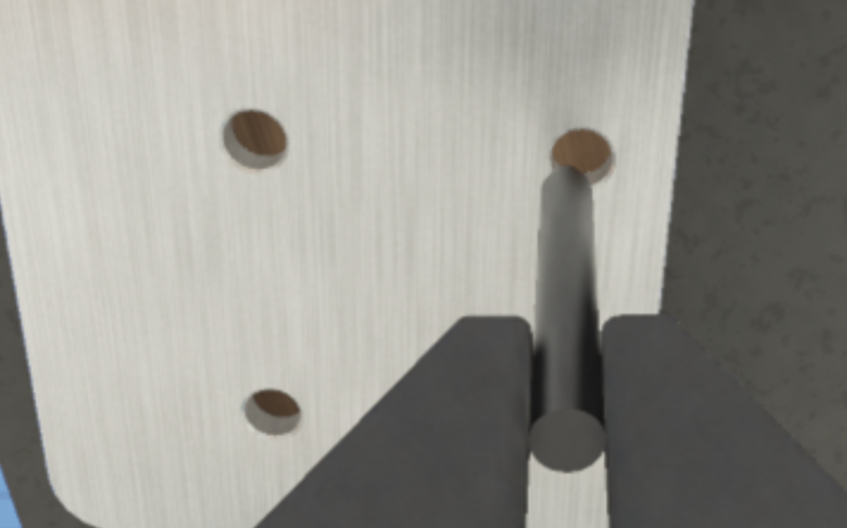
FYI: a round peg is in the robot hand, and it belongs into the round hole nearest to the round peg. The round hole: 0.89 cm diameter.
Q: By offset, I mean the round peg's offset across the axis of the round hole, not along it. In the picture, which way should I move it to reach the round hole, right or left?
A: right
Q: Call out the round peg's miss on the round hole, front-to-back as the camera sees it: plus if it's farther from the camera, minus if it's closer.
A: +1.3 mm
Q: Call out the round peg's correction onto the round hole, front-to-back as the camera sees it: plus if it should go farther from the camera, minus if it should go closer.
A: -1.3 mm
